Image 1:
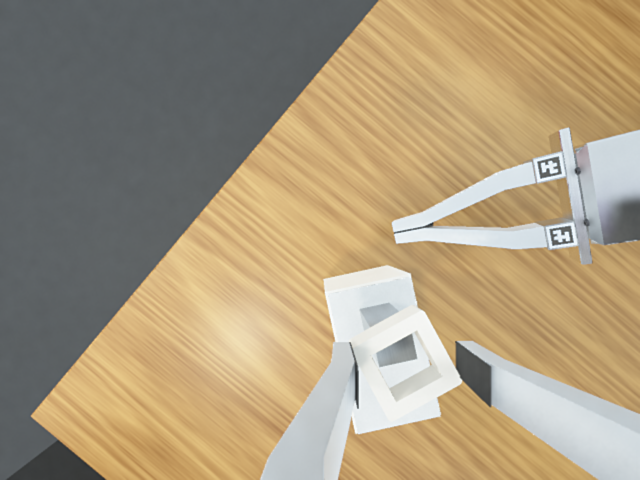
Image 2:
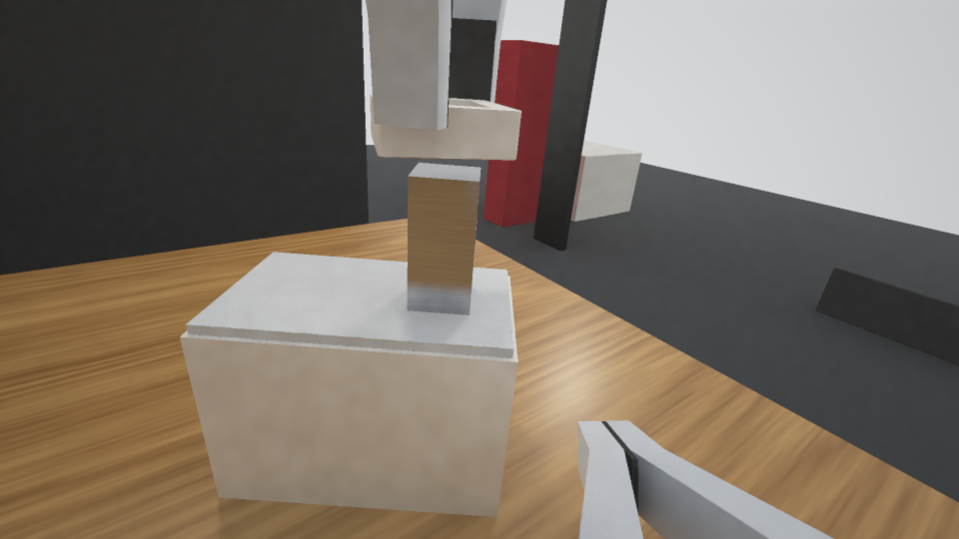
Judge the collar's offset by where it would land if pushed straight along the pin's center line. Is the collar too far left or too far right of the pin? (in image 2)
left
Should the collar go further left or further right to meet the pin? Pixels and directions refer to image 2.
right
